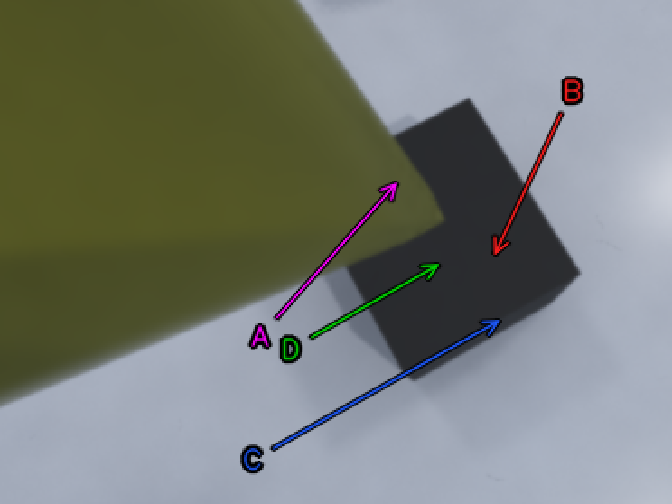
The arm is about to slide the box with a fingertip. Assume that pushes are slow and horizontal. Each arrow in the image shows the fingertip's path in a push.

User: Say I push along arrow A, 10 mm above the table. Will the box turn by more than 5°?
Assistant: Yes.
